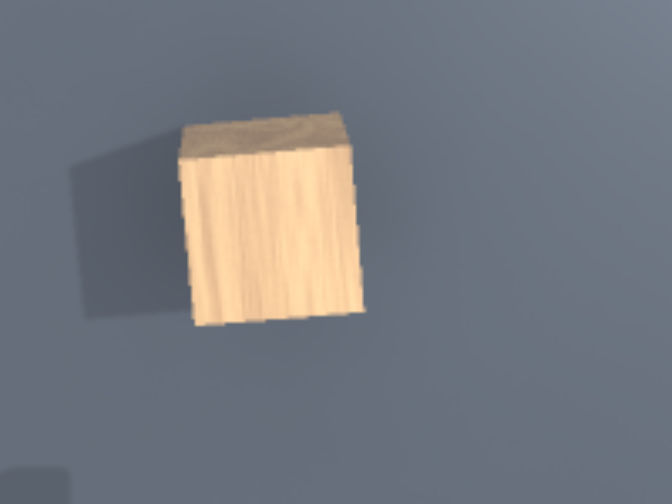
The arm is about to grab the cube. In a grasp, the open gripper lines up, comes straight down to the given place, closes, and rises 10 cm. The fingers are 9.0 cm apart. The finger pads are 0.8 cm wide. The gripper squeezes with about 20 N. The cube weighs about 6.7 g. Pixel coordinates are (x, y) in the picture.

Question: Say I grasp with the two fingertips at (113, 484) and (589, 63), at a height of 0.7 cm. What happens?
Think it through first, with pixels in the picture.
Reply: Way in: clear.
The fingers overlap it by 1.5 cm from their tips.
They meet a corner or a slope.
That's too steep for friction to hold.
Answer: It slips out as the fingers close.
